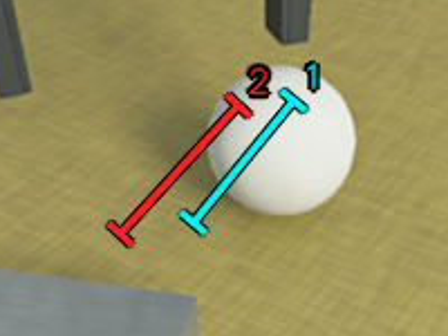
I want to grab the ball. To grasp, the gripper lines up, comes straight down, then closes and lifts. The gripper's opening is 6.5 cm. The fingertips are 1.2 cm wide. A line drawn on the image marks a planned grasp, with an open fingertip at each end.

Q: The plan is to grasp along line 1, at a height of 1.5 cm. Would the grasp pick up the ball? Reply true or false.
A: true
